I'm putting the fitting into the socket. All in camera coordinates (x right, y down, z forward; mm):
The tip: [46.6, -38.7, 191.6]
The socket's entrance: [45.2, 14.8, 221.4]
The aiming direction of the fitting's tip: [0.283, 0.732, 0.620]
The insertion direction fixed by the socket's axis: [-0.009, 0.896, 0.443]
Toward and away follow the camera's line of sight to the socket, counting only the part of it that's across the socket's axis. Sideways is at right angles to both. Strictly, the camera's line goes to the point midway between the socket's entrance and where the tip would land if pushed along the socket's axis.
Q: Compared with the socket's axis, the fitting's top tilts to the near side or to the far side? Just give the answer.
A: near side
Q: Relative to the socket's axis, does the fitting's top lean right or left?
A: left
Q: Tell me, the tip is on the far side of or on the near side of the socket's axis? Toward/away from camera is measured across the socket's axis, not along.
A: near side
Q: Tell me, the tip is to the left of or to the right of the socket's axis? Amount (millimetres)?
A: right, 1.6 mm
